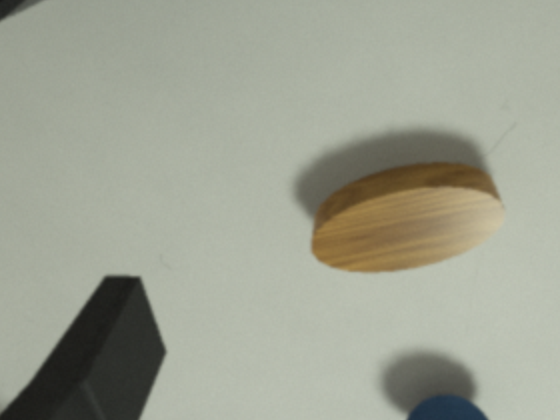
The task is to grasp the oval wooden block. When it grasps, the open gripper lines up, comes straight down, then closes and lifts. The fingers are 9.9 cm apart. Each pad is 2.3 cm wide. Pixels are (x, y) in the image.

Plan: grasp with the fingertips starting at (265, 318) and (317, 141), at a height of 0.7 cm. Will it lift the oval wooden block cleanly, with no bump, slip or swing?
No
